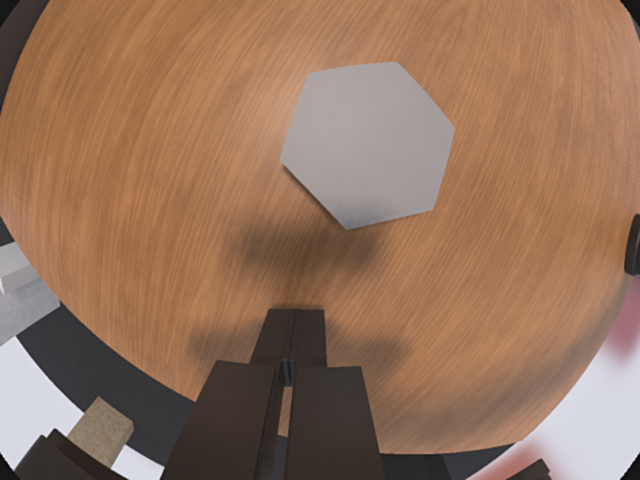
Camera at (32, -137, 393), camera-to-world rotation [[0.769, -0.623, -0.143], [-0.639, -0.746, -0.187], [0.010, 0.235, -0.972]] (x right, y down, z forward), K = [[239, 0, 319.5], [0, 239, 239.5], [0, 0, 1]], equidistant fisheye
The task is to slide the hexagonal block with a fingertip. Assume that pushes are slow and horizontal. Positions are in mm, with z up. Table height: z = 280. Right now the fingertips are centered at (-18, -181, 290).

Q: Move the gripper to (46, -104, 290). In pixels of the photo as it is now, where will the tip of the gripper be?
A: (293, 106)

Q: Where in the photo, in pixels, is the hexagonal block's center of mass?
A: (371, 141)

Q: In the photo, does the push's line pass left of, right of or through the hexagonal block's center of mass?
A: Left of it

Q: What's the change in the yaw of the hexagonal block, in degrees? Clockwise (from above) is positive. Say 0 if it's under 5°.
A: 35

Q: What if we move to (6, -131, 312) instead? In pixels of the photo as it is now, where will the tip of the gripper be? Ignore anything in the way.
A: (250, 220)

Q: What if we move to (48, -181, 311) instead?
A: (423, 251)
